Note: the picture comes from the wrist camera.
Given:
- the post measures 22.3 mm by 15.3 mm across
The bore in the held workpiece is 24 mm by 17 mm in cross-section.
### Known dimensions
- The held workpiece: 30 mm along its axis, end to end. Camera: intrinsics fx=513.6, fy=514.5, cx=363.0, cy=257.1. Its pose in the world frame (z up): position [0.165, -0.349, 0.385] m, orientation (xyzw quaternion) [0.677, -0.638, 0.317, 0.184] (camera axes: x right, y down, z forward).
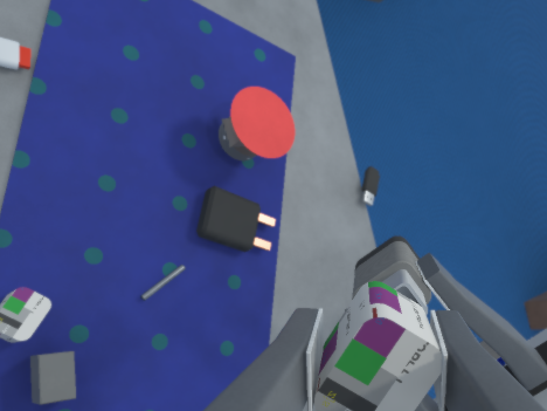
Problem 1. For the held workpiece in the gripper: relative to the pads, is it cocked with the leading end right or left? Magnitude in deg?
Left, 2°

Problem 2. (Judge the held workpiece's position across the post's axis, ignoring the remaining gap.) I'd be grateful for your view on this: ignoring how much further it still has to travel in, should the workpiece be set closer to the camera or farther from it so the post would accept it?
farther

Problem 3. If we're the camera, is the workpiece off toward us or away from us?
toward us

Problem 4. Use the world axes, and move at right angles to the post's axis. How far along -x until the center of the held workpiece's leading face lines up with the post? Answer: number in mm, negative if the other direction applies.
9.3

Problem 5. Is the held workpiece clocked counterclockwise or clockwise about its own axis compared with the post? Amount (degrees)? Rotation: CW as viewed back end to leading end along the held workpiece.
Counterclockwise, 22°

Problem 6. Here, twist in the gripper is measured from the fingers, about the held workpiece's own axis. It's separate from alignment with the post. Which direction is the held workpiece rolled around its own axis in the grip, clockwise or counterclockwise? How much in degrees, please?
Clockwise, 32°

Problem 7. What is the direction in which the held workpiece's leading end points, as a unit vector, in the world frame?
[0.40, -0.60, -0.69]

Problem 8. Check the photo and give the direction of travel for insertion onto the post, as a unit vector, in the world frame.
[0.44, -0.61, -0.65]

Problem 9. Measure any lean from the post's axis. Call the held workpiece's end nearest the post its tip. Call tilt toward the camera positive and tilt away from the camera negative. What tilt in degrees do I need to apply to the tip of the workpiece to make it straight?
+3°

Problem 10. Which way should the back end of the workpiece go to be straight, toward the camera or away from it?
Away from the camera, by 3°.

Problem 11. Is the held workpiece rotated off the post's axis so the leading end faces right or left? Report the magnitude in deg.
Left, 2°

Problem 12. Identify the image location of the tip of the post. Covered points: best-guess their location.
[393, 313]

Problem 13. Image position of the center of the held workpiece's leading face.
[374, 334]

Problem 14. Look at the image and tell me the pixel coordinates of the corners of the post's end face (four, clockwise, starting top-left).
[356, 314], [406, 280], [430, 312], [380, 345]

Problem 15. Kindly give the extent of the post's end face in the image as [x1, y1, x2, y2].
[356, 280, 430, 345]

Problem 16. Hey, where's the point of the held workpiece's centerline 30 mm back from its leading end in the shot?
[378, 382]

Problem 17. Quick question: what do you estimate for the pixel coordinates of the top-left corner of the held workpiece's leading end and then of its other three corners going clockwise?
[369, 273], [432, 312], [378, 391], [316, 355]

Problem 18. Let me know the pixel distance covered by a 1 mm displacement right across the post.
2.7

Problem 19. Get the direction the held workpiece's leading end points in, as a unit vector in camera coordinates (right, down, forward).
[-0.01, -0.22, 0.98]

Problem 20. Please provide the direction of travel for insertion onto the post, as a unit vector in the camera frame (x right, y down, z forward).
[0.02, -0.26, 0.97]

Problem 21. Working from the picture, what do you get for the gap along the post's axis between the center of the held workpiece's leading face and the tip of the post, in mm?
42.5 mm

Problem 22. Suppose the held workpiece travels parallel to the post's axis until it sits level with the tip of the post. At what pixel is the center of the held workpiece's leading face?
[373, 286]

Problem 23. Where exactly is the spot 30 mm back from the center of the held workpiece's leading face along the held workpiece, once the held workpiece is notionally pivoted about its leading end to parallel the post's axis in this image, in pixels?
[374, 388]

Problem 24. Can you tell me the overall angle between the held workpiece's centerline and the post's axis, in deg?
3°
